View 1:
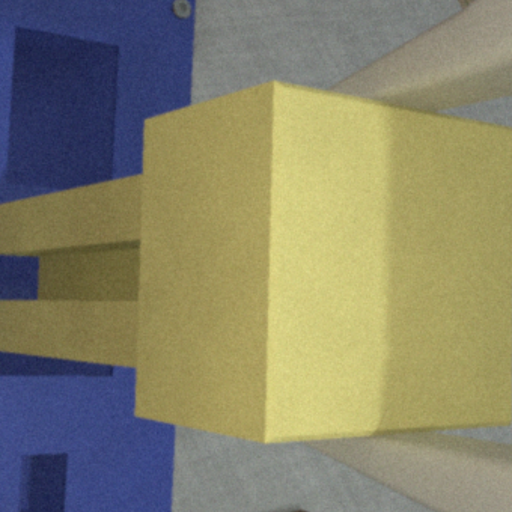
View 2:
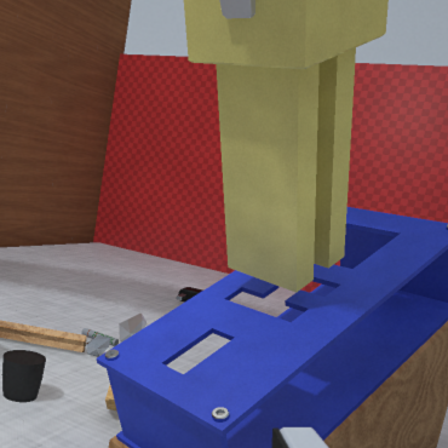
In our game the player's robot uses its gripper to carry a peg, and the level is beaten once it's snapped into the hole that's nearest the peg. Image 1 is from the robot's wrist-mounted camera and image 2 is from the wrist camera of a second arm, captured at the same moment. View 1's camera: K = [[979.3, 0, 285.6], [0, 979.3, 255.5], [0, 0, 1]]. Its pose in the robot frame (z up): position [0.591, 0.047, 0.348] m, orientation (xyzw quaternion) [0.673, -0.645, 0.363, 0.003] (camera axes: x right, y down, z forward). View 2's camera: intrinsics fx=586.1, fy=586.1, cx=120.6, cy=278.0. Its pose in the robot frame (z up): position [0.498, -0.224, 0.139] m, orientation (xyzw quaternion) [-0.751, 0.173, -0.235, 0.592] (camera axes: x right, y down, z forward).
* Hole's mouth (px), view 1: (53, 308)
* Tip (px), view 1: (59, 279)
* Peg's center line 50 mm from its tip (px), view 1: (141, 277)
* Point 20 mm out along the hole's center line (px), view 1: (76, 308)
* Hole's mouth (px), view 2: (281, 291)
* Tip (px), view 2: (285, 262)
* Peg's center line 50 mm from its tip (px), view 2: (285, 166)
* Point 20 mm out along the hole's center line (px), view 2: (278, 255)
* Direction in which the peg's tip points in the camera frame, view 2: [0.14, 0.85, 0.51]
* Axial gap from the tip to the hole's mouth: 12.2 mm
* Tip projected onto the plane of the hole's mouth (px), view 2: (287, 283)
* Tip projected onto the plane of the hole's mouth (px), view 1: (46, 280)

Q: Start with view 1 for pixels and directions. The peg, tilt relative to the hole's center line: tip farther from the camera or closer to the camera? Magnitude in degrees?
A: Closer, 5°

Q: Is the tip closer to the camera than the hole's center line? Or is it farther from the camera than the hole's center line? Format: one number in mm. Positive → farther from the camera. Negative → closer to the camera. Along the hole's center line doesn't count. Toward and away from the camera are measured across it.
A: -2.1

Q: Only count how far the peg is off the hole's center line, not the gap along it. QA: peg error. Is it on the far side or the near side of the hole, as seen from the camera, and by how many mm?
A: Near side, 2.1 mm

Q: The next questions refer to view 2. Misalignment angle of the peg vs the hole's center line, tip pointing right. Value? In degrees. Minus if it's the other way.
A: -4
